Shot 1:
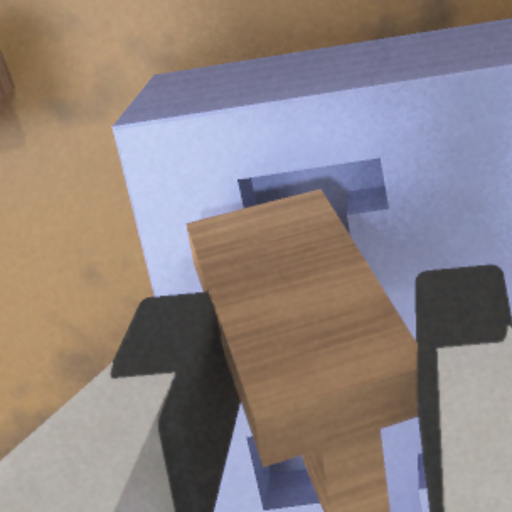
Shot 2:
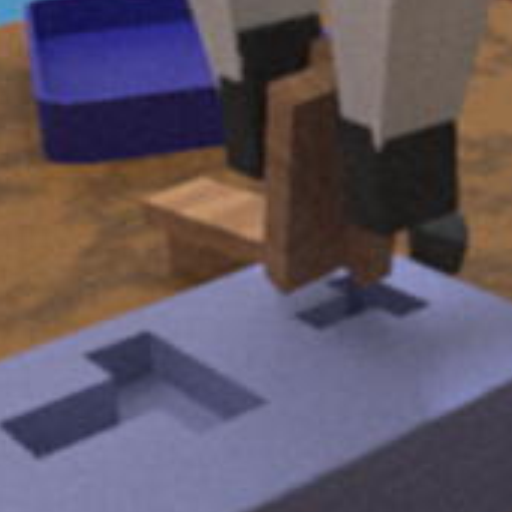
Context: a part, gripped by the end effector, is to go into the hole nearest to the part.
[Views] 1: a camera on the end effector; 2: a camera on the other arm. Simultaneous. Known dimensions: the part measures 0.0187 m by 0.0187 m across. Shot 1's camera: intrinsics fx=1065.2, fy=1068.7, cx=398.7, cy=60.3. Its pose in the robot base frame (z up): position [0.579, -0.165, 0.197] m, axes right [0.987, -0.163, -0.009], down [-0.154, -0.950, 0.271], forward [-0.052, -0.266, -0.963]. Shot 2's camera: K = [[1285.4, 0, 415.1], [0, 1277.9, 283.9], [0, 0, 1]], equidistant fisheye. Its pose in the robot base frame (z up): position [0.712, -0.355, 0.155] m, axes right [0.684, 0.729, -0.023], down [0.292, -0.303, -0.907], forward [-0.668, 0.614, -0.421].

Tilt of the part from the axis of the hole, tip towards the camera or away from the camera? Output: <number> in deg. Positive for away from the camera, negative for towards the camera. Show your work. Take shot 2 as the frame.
If it were straight, the part would be seen about 66° from end-on
It's seen about 46° from end-on
Its rear end leans 66 - 46 = 20° towards the camera, so its tip points away from the camera
Answer: 20

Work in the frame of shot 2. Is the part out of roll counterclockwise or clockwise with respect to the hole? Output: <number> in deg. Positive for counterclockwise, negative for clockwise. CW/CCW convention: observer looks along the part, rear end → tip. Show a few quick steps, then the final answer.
Across its tip, its midline runs from [273, 285] to [359, 244]
Matched to the hole, that would run from [275, 287] to [357, 243]
So it's rolled about 3° clockwise
Answer: -3

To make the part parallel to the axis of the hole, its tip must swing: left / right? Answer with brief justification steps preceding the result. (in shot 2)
Tip at [317, 264]
30 mm back along its center line: [326, 131]
If it were straight, that would be at [307, 102]
The difference has a component of 17.4 px right
At about 6.1 px/mm, that's 17.4 / 6.1 = 2.9 mm
Its rear end leans asin(2.9 / 30) = 6° that way, so its tip points left
Answer: right

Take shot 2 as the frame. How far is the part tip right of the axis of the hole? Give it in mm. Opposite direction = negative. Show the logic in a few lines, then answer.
Tip at [317, 264], hole at [350, 304]
Gap along the axis ≈ 5.4 mm
Pushed straight in, it lands at [318, 292]
Its miss has a component of 30.8 px left
Scale that way ≈ 5.69 px/mm
Offset = 30.8 / 5.69 = 5.4 mm
Answer: -5.4

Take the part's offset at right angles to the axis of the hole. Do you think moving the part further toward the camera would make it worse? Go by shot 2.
No
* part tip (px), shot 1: [263, 264]
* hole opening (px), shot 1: [321, 234]
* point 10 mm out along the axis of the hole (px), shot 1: [315, 267]
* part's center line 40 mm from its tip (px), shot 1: [351, 456]
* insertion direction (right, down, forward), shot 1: [0.01, -0.27, 0.96]
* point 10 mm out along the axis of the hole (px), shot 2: [347, 251]
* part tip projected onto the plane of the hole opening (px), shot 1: [268, 247]

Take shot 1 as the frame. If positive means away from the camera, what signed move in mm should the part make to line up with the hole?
-3.7 mm
